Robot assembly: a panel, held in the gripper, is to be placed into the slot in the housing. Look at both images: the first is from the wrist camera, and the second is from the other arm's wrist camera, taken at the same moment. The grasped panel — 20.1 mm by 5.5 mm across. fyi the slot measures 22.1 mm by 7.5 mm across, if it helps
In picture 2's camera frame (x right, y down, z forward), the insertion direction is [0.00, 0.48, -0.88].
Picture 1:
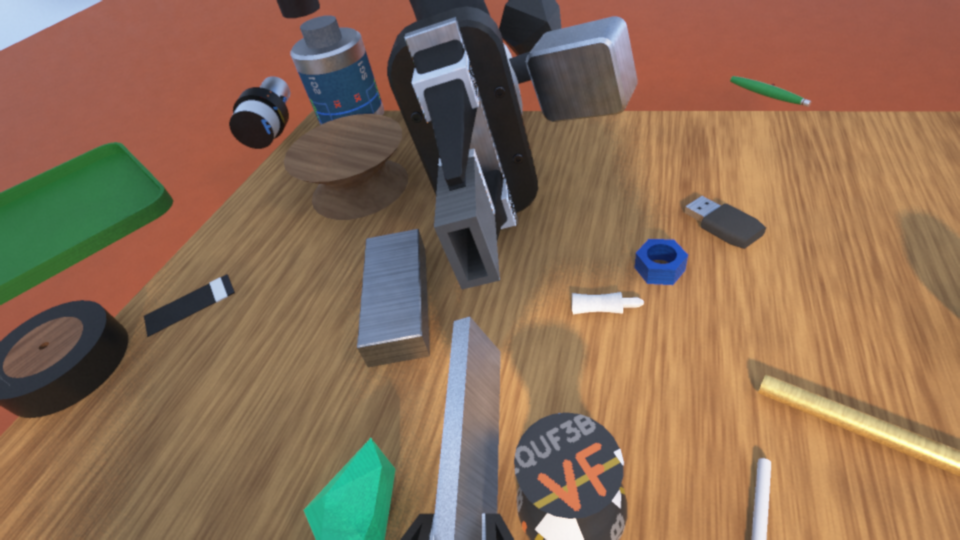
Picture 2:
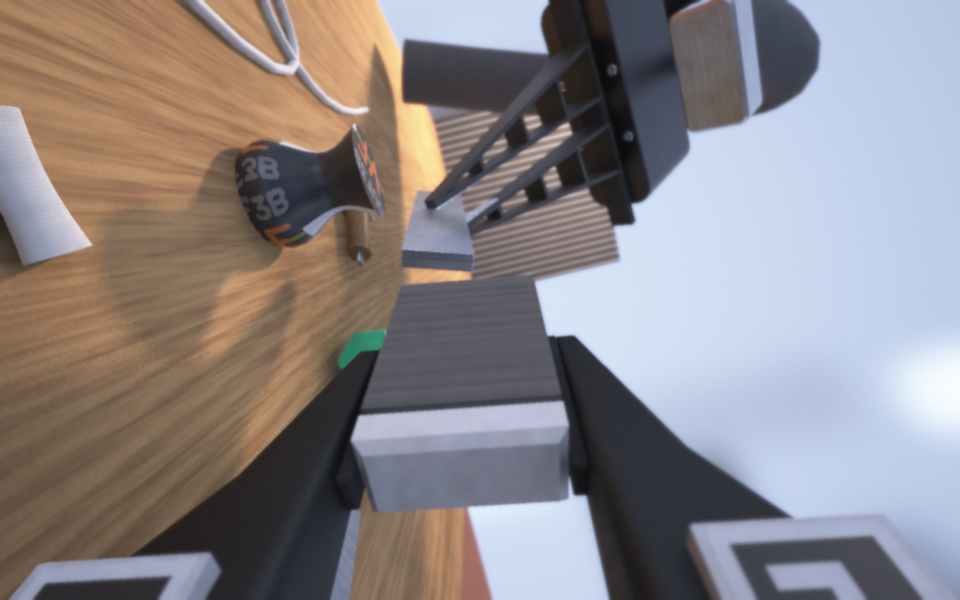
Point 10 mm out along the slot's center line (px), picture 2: [470, 287]
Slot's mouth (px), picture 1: [468, 255]
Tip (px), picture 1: [478, 336]
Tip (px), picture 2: [437, 260]
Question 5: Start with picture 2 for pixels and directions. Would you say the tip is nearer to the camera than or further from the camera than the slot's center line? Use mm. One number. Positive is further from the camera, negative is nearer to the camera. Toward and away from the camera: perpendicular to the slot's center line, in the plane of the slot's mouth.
2.3
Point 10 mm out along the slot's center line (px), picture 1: [468, 274]
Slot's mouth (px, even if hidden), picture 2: [470, 307]
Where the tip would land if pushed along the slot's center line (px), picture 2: [427, 311]
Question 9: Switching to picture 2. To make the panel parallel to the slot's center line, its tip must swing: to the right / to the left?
Left
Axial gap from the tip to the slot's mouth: 28.4 mm
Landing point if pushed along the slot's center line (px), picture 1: [476, 275]
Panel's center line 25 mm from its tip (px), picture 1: [473, 411]
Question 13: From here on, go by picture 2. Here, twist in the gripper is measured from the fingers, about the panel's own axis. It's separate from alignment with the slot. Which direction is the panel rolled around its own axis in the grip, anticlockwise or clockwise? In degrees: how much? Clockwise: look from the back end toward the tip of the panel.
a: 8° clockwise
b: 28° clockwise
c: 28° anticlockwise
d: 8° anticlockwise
c
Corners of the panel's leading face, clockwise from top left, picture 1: [453, 320], [470, 316], [500, 351], [485, 355]
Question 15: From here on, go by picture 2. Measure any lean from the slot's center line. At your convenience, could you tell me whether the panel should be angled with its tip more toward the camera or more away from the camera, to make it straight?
Away
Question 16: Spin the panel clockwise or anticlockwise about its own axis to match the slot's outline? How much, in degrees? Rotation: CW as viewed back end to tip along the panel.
Clockwise, 11°
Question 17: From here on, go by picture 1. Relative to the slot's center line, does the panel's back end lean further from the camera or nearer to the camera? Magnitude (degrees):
Further, 6°
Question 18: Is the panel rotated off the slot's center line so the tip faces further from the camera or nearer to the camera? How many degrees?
Nearer, 6°
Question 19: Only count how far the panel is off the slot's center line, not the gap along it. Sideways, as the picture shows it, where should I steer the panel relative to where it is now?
Further left
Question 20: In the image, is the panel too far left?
No
